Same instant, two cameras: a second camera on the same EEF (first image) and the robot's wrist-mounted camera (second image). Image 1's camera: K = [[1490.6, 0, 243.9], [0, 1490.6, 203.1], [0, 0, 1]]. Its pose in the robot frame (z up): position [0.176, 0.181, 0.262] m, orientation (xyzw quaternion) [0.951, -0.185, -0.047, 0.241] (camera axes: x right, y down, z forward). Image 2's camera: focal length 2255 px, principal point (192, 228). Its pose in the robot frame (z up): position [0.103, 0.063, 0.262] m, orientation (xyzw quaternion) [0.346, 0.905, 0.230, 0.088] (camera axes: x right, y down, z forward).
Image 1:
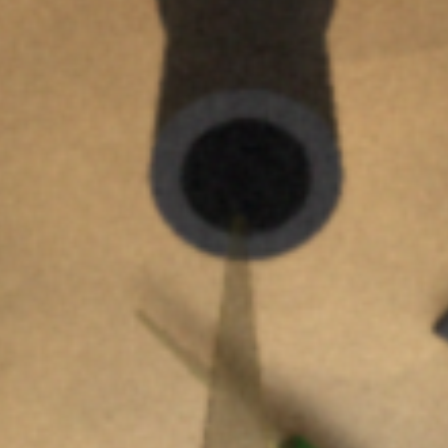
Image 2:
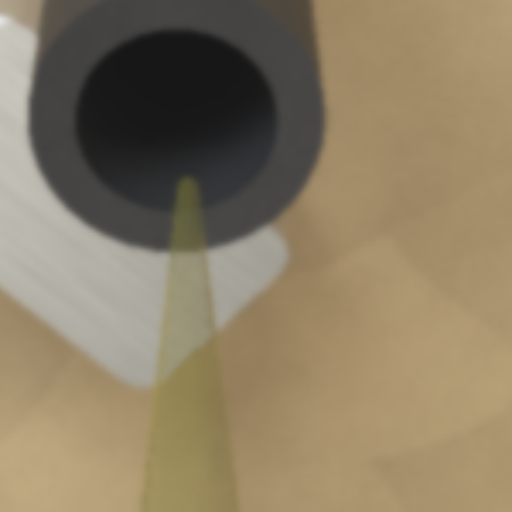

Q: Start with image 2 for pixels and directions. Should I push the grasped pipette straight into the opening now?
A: Yes. It's lined up and straight, so push it straight in.
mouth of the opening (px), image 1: (246, 177)
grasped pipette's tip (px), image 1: (238, 219)
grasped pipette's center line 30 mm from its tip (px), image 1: (235, 395)
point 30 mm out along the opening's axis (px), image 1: (246, 334)
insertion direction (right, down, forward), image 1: [0.00, -0.48, 0.88]
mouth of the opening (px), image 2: (176, 122)
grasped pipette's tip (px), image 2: (188, 186)
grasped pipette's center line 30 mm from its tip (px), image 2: (189, 443)
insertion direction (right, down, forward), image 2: [0.00, -0.48, 0.88]
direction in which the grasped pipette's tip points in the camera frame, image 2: [0.00, -0.48, 0.88]
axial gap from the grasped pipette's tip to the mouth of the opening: 10 mm
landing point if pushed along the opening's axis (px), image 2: (188, 122)
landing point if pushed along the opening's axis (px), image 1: (238, 175)
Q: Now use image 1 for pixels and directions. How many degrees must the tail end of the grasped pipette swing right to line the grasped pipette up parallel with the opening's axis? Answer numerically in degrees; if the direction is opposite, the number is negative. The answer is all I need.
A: 0
